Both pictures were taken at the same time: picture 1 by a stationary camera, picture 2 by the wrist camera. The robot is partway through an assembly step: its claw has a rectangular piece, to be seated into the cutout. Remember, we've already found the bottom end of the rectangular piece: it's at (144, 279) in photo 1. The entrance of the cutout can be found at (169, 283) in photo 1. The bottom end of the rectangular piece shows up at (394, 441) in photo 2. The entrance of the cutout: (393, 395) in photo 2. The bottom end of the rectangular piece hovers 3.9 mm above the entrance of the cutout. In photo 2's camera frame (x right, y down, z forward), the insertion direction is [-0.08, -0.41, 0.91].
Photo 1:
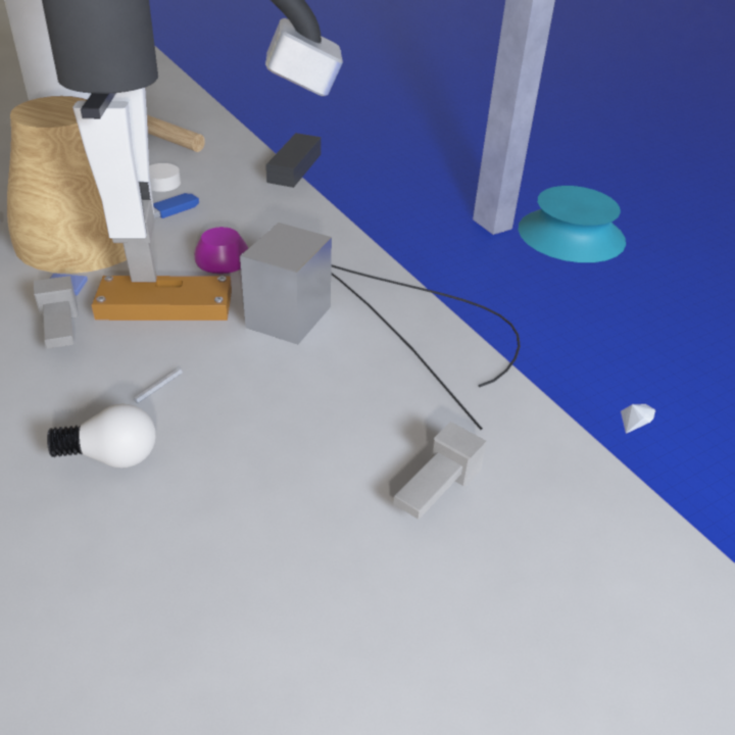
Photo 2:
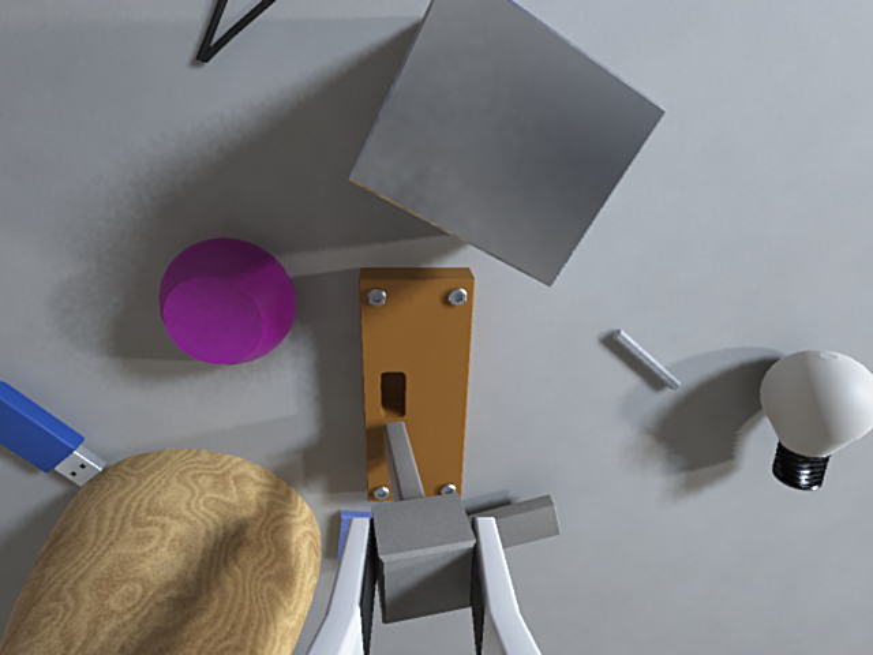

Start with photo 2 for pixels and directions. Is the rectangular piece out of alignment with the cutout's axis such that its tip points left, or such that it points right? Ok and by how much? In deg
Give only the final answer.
left, 8°
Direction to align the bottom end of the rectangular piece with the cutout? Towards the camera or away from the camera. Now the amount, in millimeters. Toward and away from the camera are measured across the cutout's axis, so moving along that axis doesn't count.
towards, 16.9 mm
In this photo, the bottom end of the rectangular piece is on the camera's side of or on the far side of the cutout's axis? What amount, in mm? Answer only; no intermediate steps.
far side, 16.9 mm
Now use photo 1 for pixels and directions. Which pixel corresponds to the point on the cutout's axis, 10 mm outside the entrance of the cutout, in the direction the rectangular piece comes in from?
(167, 271)
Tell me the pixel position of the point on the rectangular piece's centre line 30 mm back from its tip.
(137, 245)
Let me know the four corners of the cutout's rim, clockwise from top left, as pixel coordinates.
(156, 280), (183, 280), (181, 287), (154, 287)
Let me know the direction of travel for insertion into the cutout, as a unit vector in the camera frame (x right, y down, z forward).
[-0.04, 0.76, 0.64]
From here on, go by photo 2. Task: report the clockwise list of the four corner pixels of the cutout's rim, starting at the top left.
(379, 372), (406, 371), (406, 417), (381, 418)
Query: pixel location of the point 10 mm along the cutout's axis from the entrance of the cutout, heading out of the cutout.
(393, 411)
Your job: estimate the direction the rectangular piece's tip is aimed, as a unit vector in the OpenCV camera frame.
[-0.21, -0.40, 0.89]
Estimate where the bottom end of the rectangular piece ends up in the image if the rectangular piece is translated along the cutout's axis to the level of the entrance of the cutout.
(394, 434)
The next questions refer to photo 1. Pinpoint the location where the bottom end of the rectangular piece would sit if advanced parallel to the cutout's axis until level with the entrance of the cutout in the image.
(145, 283)
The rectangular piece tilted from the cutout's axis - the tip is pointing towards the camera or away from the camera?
away
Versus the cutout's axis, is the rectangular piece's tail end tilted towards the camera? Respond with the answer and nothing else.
yes
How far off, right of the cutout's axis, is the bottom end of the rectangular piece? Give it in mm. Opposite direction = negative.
-16.4
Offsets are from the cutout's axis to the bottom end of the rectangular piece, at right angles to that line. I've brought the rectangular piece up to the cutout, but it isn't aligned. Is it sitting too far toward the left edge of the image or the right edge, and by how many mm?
The left edge, 16.4 mm
